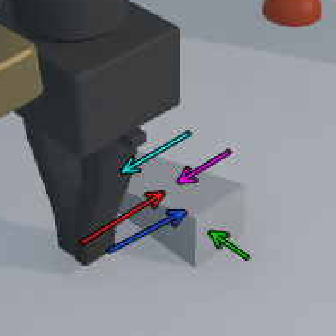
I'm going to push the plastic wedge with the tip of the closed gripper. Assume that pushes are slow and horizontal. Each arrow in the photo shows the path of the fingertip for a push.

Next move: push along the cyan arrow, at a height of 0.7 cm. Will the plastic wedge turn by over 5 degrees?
Yes
